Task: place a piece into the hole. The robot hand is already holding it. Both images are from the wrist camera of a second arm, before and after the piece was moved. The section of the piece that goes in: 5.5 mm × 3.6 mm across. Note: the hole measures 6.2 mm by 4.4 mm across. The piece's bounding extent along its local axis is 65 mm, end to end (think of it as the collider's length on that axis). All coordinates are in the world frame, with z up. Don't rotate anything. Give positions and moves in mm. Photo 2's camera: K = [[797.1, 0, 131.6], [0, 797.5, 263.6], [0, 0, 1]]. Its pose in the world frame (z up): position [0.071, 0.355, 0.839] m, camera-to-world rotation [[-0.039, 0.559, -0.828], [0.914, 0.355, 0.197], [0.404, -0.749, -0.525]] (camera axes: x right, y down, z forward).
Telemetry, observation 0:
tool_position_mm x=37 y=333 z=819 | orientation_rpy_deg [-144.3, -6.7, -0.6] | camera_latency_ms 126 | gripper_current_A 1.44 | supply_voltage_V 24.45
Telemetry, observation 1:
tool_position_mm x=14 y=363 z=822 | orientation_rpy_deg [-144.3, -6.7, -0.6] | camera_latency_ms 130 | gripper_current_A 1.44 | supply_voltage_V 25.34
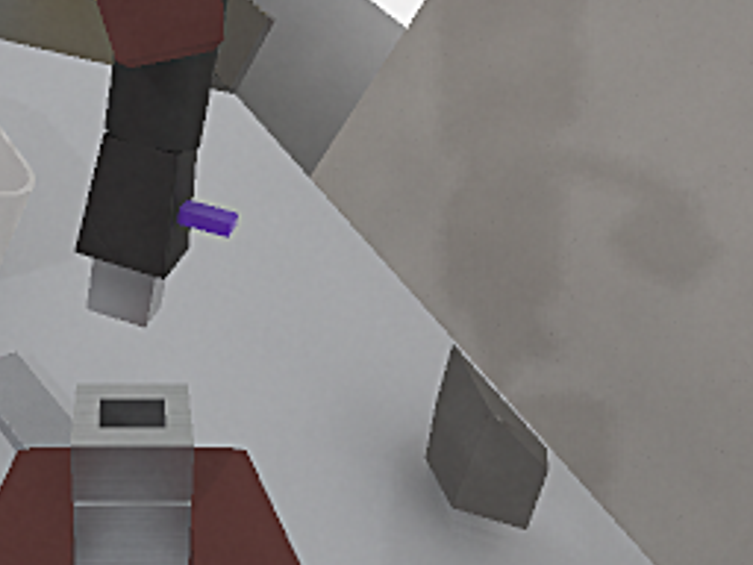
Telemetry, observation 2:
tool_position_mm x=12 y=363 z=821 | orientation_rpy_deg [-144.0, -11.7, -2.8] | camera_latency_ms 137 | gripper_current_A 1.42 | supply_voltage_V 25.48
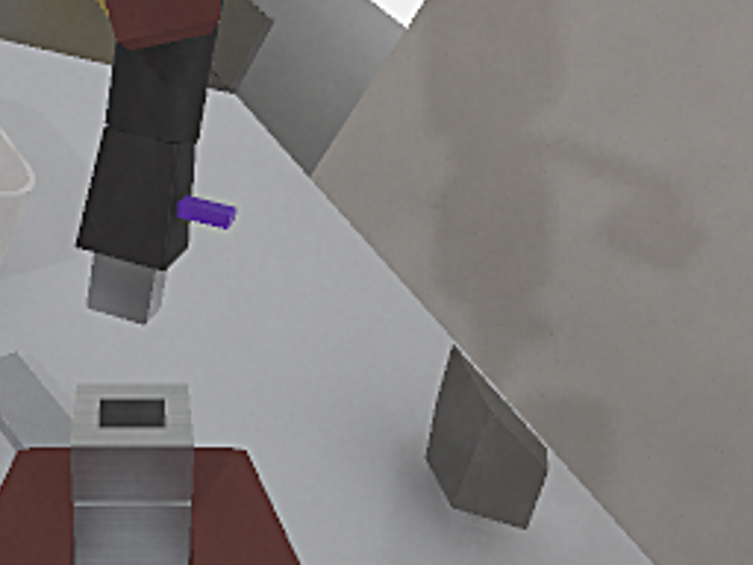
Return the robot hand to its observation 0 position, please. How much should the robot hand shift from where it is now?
x=25 y=-30 z=-2
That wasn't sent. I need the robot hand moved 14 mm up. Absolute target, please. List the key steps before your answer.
Now at x=12 y=363 z=821
Move by x=0 y=0 z=14
x: 12 + 0 = 12
y: 363 + 0 = 363
z: 821 + 14 = 835
Final answer: x=12 y=363 z=835
